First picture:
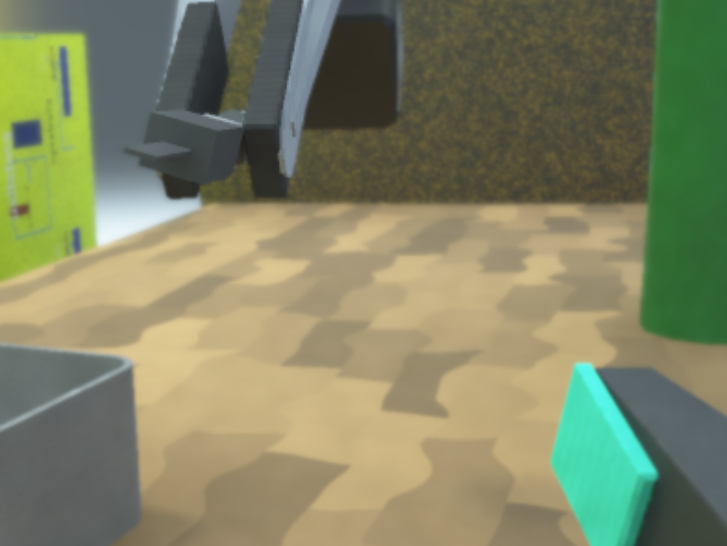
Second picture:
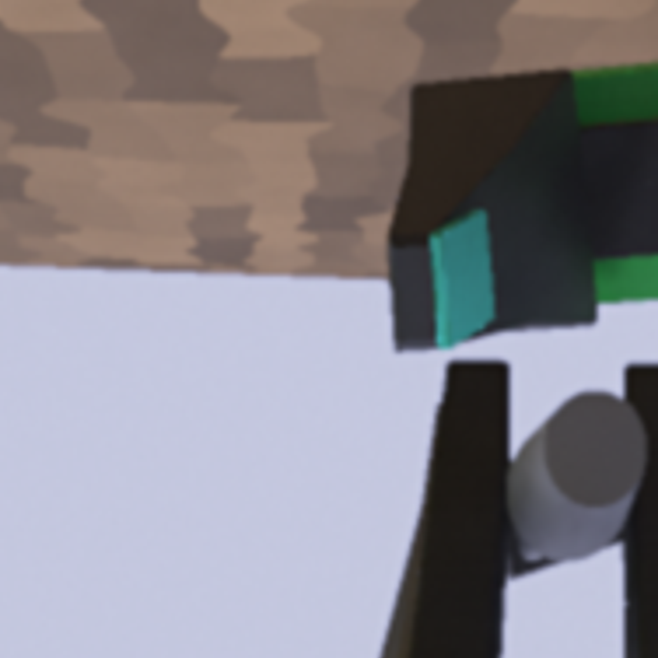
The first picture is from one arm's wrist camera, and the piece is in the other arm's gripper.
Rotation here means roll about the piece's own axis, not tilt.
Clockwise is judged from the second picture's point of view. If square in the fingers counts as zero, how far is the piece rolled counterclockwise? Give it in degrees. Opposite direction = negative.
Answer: +17

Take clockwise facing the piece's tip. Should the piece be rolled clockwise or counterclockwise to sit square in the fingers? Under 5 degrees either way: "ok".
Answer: counterclockwise

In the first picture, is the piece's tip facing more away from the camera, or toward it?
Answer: toward
